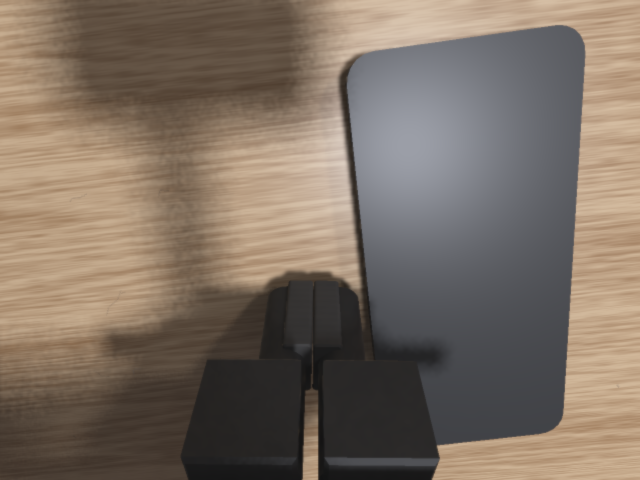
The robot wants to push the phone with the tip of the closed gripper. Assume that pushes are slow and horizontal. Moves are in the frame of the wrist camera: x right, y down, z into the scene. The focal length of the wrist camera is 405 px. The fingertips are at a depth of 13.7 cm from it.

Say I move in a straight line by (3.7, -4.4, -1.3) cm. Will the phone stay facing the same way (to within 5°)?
No

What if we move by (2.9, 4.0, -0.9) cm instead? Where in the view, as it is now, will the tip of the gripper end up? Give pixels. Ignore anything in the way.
(403, 435)
